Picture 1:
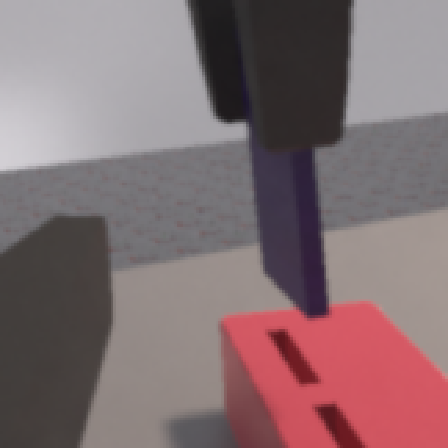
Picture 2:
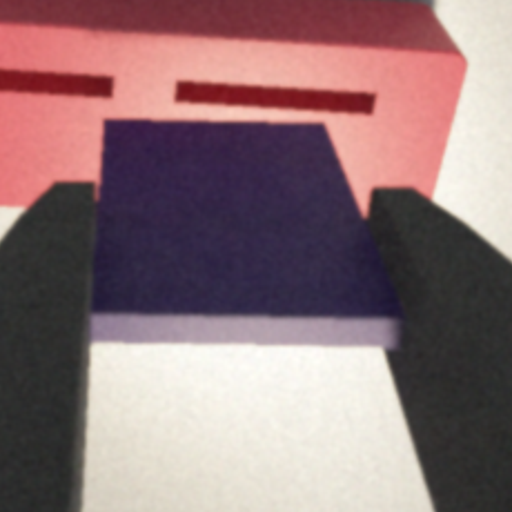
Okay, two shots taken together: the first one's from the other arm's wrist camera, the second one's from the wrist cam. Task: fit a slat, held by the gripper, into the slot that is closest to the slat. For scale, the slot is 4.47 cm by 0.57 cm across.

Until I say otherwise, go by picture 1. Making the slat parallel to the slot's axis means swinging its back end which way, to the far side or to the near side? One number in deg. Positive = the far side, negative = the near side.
0.7
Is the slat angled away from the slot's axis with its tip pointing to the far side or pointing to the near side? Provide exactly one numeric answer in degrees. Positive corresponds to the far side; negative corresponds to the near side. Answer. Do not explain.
0.7
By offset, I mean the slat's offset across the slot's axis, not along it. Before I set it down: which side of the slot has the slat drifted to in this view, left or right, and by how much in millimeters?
Right, 1.2 millimeters
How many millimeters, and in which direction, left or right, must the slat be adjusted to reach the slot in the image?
1.2 mm, left
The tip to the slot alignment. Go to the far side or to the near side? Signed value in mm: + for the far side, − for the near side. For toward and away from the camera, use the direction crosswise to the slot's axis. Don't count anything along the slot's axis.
15.4
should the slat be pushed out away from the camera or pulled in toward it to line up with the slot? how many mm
pushed out away from the camera, 15.4 mm
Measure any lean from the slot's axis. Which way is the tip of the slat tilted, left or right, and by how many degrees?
Right, 3.4 degrees
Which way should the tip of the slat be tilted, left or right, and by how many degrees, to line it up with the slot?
Left, 3.4 degrees
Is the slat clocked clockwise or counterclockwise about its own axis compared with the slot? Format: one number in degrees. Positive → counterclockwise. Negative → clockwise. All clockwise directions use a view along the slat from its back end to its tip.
2.8
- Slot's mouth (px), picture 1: (292, 355)
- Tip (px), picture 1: (294, 293)
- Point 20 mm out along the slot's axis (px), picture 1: (289, 281)
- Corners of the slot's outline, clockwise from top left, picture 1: (265, 331), (285, 328), (322, 383), (299, 385)
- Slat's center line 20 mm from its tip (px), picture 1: (286, 213)
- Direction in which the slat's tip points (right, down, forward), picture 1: [0.09, 0.96, 0.26]
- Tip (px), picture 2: (213, 131)
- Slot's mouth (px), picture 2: (275, 97)
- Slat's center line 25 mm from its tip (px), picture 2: (223, 189)
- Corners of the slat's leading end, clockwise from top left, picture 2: (103, 117), (324, 121), (321, 145), (102, 141)
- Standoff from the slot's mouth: 21.5 mm
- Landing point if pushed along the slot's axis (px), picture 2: (206, 85)
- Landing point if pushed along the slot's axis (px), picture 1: (297, 375)
